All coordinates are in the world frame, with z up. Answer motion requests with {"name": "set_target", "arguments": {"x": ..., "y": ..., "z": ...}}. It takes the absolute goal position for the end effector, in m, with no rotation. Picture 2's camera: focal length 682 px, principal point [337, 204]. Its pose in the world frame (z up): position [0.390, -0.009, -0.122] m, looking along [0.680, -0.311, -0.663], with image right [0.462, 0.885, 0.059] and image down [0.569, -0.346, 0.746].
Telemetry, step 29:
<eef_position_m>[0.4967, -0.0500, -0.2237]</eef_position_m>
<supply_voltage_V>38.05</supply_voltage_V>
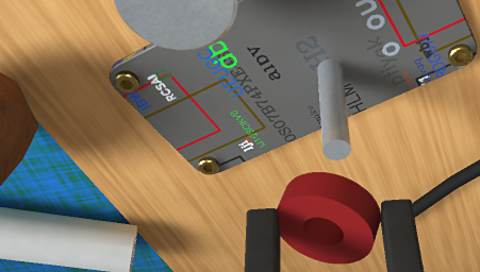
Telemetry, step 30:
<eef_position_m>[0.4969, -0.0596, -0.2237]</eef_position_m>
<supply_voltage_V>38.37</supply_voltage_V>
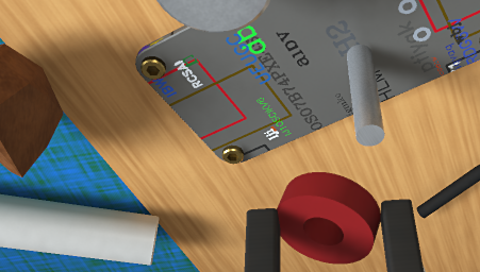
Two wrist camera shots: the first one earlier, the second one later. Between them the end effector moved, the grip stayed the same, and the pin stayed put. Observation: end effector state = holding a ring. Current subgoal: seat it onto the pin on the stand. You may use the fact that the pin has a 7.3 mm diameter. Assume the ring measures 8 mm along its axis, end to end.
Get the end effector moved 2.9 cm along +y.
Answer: {"name": "set_target", "arguments": {"x": 0.4969, "y": -0.0306, "z": -0.2237}}

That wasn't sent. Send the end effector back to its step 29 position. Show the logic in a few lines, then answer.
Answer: Now at [0.4969, -0.0596, -0.2237]
Move by [-0.0002, 0.0096, 0.0000]
x: 0.4969 - 0.0002 = 0.4967
y: -0.0596 + 0.0096 = -0.0500
z: -0.2237 + 0.0000 = -0.2237
Answer: {"name": "set_target", "arguments": {"x": 0.4967, "y": -0.0500, "z": -0.2237}}
